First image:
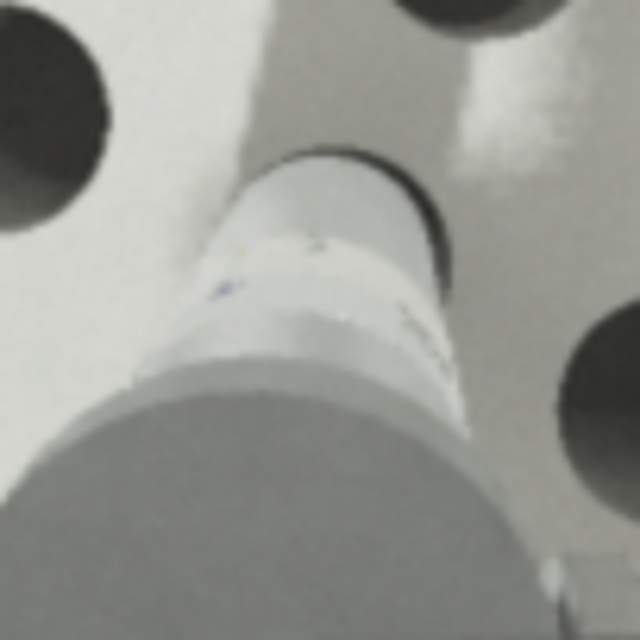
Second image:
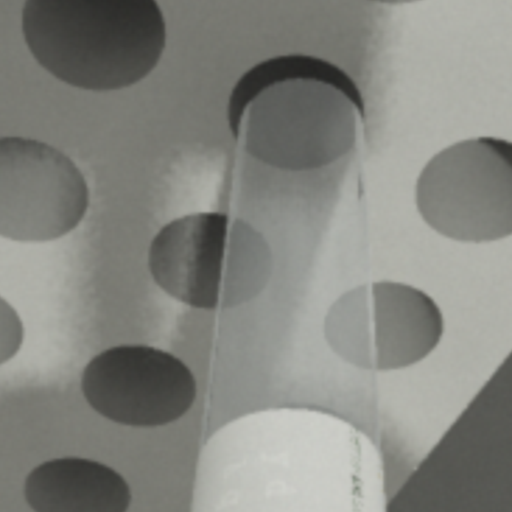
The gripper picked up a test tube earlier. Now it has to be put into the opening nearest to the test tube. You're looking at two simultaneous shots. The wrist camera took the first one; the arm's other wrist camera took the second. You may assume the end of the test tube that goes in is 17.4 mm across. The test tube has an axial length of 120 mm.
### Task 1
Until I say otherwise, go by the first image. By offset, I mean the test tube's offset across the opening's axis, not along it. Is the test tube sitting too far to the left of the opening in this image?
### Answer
Yes

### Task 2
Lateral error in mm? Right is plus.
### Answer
-0.9 mm
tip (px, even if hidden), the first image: (323, 263)
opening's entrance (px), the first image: (334, 264)
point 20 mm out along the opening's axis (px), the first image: (330, 297)
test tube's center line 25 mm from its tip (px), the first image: (315, 305)
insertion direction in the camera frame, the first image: [-0.03, 0.02, 1.00]
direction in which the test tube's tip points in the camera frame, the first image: [-0.03, 0.02, 1.00]
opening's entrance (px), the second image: (296, 114)
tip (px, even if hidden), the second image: (301, 128)
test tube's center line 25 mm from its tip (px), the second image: (297, 241)
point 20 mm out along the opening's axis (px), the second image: (292, 198)
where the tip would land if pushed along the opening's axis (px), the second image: (302, 117)
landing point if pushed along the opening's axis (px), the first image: (323, 259)
